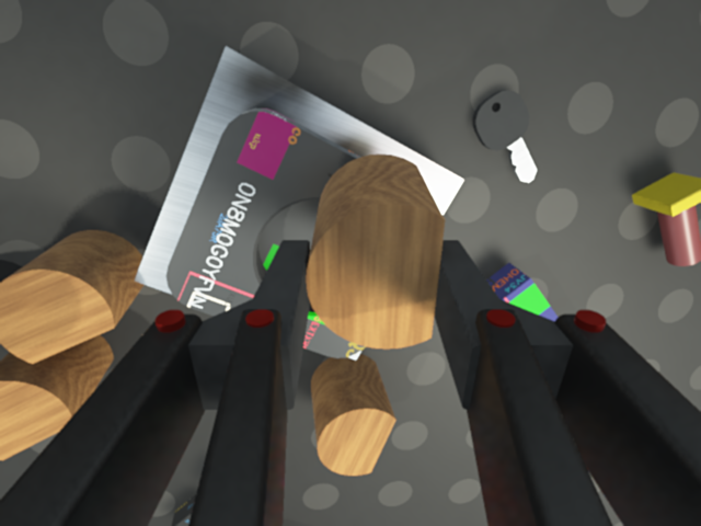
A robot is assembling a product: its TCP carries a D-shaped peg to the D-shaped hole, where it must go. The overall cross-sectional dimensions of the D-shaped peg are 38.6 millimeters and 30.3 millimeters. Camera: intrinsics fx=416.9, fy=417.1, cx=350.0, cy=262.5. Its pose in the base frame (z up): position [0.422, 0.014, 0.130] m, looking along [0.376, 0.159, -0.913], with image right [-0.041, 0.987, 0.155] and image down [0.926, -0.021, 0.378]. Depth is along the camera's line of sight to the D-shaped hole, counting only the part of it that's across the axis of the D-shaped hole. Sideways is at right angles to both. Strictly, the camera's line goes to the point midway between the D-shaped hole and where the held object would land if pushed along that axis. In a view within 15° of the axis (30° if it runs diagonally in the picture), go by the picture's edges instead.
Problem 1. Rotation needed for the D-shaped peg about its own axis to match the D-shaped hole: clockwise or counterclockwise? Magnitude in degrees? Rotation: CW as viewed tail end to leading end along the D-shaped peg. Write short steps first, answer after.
Across its leading end, its midline runs from (331, 214) to (426, 214)
Matched to the D-shaped hole, that would run from (336, 192) to (419, 235)
So it's rolled about 28° counterclockwise
Answer: clockwise, 28°
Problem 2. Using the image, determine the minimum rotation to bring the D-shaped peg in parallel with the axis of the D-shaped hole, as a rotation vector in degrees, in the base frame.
[-9, -7, 0]
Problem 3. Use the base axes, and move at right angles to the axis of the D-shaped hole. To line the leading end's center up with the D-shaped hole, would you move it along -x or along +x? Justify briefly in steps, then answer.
Move right ≈ -24.2 mm, along [-0.43, 0.90, 0.00]
Move farther from the camera ≈ 6.8 mm, along [0.90, 0.43, 0.00]
x: -24.2 × -0.43 + 6.8 × 0.9 = 16.5 mm
Answer: +x
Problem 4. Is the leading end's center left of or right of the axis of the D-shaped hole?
right
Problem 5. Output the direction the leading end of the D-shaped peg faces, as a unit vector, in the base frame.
[-0.11, 0.15, -0.98]
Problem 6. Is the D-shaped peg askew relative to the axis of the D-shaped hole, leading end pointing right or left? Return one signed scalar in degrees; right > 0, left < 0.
11
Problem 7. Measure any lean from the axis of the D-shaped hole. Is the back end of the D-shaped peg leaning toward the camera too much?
No
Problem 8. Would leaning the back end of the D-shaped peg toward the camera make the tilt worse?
No
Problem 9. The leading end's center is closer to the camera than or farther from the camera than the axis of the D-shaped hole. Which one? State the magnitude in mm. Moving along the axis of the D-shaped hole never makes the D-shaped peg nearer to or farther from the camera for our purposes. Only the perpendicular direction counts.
closer, 6.8 mm
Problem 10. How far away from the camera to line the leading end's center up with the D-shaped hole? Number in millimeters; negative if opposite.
6.8
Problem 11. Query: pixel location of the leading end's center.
(379, 214)
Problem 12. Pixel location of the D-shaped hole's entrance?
(318, 259)
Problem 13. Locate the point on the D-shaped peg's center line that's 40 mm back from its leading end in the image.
(389, 279)
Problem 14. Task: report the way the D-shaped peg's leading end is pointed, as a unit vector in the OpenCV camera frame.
[0.00, -0.48, 0.88]
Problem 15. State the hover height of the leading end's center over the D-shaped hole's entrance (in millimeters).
3.8 mm
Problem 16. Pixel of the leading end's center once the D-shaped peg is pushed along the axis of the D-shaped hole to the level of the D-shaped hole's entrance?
(376, 211)
